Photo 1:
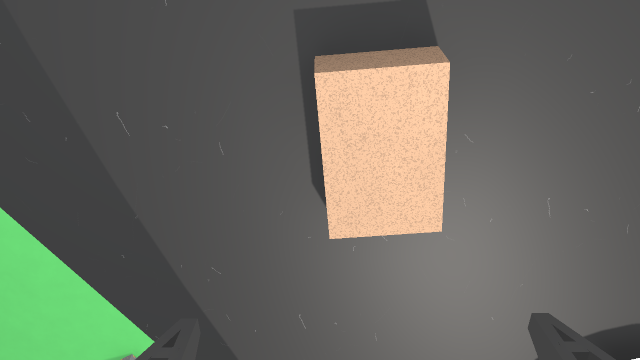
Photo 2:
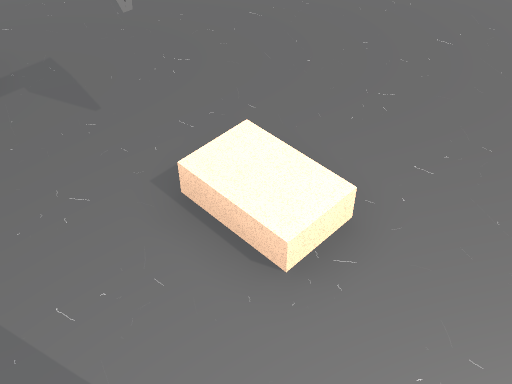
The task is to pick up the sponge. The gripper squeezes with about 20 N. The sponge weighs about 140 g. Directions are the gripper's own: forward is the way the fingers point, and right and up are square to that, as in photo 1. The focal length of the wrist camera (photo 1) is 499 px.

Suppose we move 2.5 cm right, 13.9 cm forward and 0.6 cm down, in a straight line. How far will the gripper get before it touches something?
All the way
